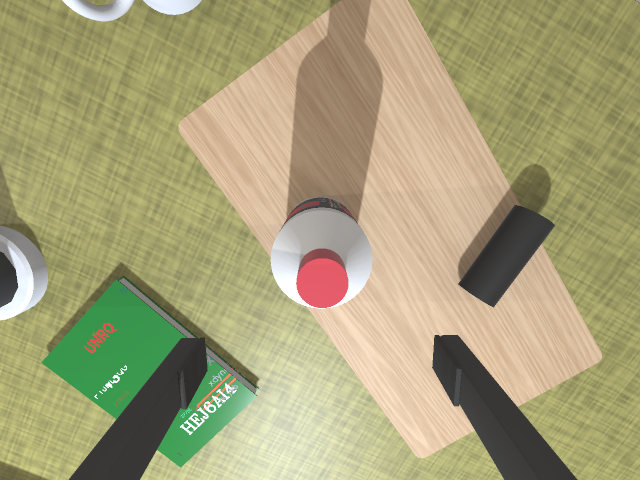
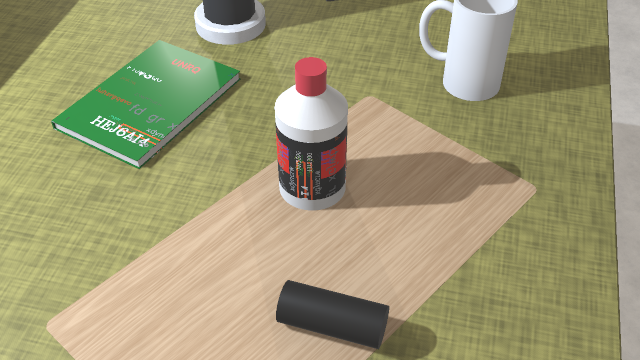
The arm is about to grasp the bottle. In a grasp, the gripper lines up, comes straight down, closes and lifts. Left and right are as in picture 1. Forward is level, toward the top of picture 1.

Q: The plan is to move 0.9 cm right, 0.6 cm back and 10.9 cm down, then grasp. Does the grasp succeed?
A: Yes

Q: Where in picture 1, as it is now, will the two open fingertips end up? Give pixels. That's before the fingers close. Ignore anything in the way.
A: [279, 265] and [386, 264]

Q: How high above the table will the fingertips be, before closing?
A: 12.5 cm
